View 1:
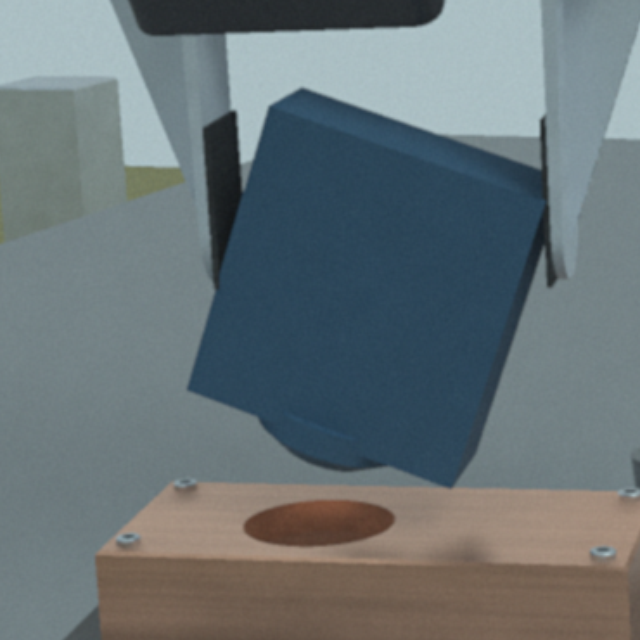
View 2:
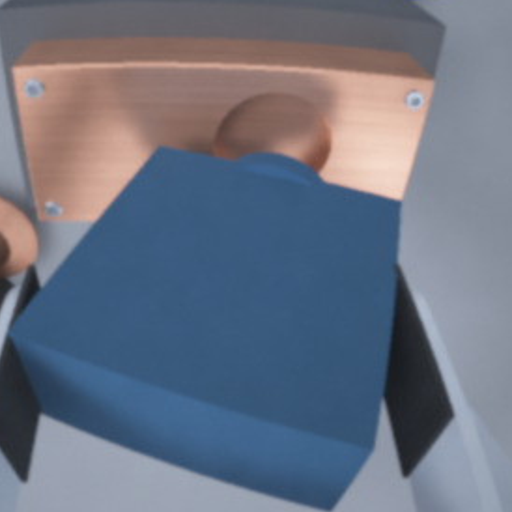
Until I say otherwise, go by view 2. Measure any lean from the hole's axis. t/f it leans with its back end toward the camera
true
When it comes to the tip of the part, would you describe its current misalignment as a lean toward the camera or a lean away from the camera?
Away
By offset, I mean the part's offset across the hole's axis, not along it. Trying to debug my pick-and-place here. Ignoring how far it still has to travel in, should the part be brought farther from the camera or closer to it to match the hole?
Closer
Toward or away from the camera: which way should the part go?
Toward the camera
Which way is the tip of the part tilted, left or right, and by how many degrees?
Right, 19 degrees
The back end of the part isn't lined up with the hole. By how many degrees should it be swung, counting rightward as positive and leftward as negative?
+19°
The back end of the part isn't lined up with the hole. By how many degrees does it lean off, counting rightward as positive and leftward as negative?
-19°
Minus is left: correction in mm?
2.1 mm
